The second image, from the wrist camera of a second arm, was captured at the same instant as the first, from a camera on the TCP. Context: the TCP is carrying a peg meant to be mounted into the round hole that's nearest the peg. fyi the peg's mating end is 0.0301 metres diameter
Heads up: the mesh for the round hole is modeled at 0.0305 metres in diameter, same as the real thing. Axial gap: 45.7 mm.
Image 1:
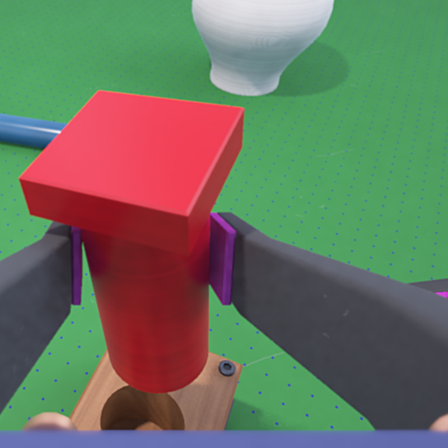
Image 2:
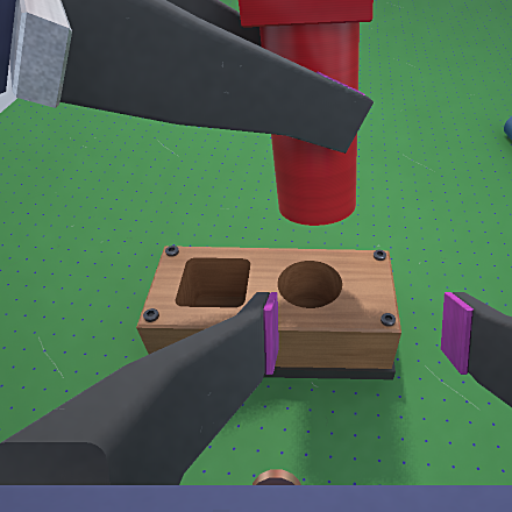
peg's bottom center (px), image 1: (157, 346)
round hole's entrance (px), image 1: (142, 422)
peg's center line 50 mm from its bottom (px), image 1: (144, 227)
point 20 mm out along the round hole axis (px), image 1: (146, 394)
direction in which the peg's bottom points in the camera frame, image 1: [0.15, 0.74, 0.66]
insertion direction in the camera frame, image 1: [0.00, 0.74, 0.67]
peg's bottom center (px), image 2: (317, 205)
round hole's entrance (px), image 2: (310, 283)
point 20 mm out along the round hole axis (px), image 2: (310, 251)
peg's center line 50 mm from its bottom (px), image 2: (311, 65)
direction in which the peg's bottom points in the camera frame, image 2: [0.04, 0.76, 0.65]
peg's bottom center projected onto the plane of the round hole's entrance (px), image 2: (314, 284)
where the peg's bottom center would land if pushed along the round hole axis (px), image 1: (146, 417)
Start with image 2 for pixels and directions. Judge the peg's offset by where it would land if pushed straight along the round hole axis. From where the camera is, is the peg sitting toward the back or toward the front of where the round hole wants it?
front
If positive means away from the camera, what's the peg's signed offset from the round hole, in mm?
-1 mm
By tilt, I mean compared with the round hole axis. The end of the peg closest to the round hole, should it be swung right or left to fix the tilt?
It should be swung left.
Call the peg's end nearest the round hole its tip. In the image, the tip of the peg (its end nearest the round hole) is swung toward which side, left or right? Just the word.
right
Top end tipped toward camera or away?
away
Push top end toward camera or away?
toward
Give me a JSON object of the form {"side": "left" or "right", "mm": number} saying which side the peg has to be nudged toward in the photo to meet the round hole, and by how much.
{"side": "left", "mm": 2}
